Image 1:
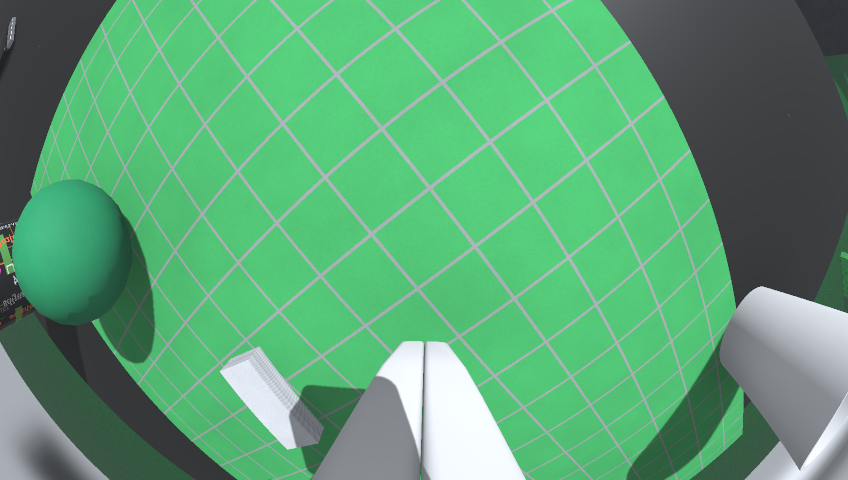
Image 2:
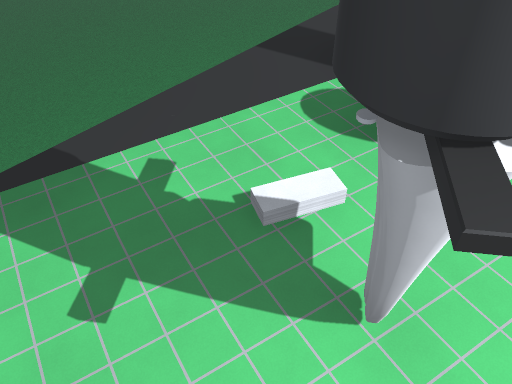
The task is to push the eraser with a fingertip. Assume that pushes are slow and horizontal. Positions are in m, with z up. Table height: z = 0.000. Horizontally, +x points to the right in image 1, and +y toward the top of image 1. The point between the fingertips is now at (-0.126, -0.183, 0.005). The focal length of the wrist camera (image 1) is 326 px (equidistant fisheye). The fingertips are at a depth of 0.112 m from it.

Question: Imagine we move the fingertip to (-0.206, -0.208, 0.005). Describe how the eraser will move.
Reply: It slides, and turns counterclockwise by about 45° (seen from above).

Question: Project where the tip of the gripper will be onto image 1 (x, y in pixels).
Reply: (243, 381)

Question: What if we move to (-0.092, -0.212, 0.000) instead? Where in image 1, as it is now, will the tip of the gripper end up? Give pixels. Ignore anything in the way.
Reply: (504, 395)
